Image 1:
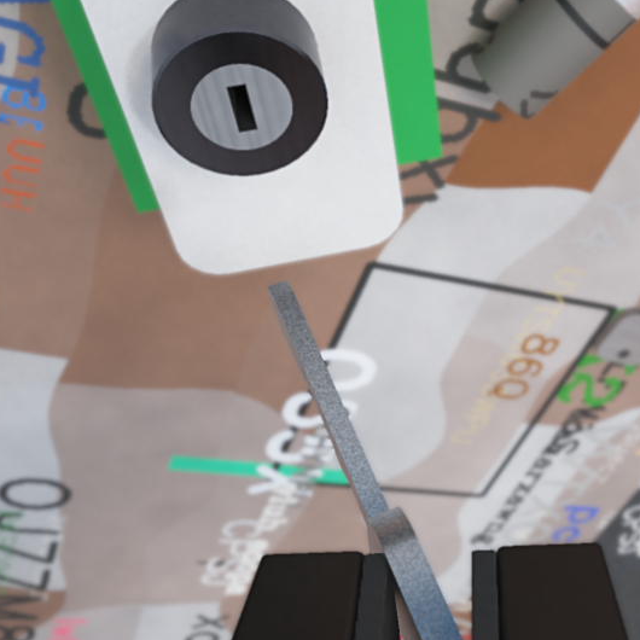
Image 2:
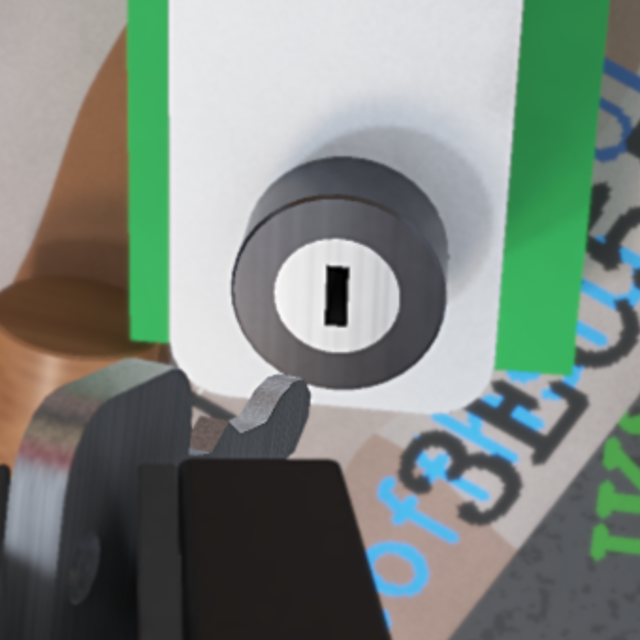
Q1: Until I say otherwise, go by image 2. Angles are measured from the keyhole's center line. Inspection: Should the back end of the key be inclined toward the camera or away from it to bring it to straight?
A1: The back end should be inclined 14° away from the camera.

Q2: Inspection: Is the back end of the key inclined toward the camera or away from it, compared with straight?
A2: The back end is inclined 14° toward the camera.

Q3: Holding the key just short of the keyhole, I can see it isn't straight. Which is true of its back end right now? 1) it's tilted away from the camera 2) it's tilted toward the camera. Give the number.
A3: 2

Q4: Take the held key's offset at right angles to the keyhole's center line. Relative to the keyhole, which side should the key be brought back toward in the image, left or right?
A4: Right

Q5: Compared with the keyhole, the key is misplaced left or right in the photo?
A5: Left

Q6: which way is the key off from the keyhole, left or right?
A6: left

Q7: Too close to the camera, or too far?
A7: Too close.

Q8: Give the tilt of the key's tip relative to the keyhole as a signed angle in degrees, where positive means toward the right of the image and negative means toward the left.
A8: +14°
